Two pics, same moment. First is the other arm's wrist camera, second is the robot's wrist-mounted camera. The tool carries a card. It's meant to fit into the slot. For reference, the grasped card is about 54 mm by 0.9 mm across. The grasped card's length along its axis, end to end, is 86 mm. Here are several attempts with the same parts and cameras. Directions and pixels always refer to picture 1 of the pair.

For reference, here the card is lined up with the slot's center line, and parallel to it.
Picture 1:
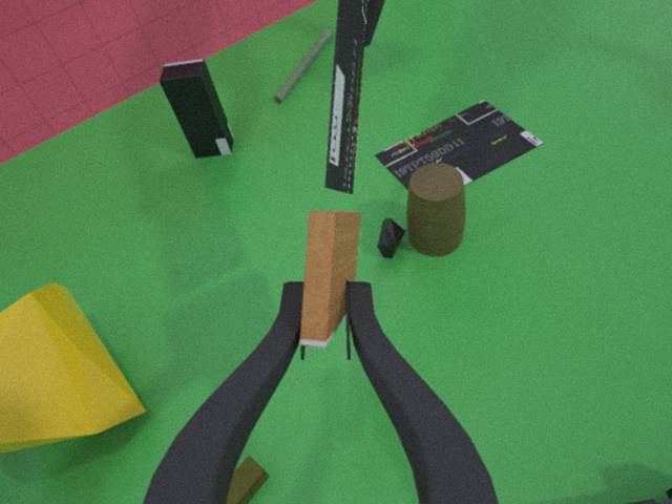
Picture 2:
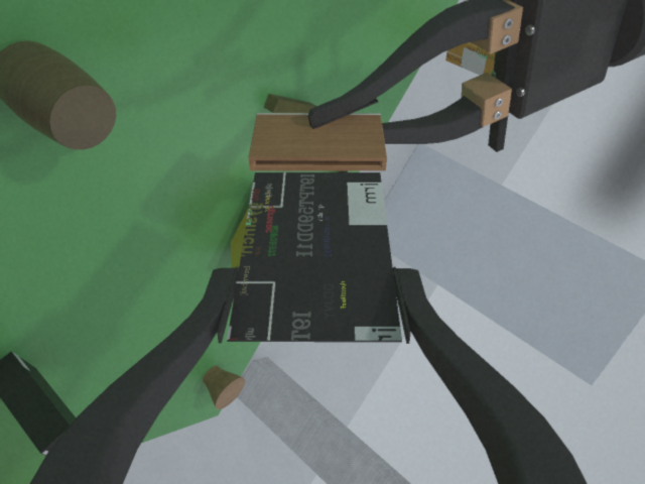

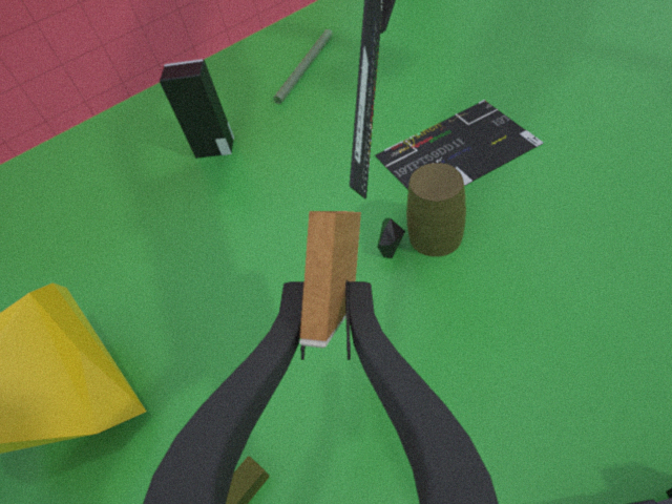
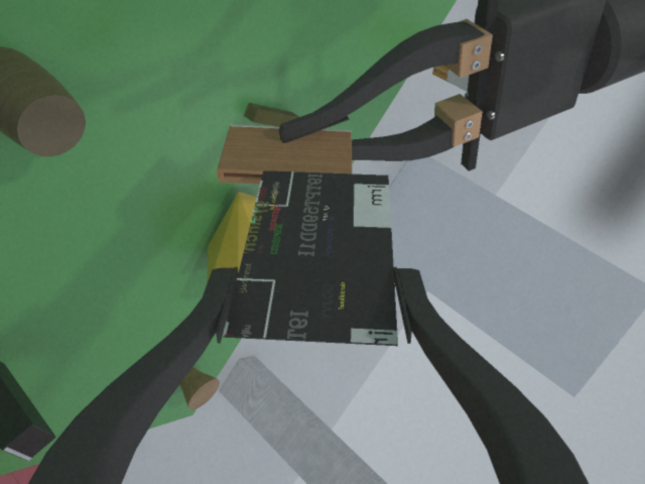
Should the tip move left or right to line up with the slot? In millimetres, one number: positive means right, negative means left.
-5.7
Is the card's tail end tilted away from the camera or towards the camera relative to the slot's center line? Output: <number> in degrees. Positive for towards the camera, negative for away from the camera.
-2
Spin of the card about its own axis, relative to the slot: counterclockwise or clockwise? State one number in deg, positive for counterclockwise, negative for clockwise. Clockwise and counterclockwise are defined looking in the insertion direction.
2
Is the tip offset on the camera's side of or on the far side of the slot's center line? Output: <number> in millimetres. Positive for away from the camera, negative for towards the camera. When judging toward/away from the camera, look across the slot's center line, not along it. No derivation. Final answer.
-19.1
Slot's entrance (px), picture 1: [339, 211]
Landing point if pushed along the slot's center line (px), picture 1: [357, 214]

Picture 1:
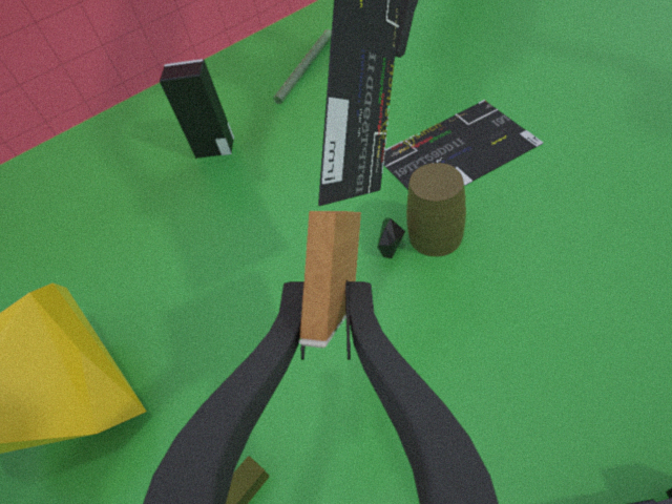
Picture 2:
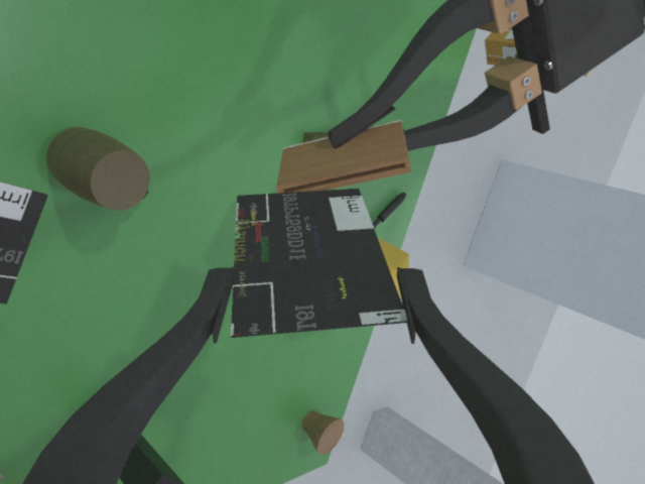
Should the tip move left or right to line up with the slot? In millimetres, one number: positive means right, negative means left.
-4.3
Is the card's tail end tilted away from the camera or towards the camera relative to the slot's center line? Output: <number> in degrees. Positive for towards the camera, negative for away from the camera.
10
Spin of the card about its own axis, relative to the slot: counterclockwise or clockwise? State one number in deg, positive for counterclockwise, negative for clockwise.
-16
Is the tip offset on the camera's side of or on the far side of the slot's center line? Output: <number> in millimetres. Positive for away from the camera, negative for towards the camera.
19.2
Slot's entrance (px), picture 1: [339, 211]
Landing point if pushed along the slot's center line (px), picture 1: [352, 212]
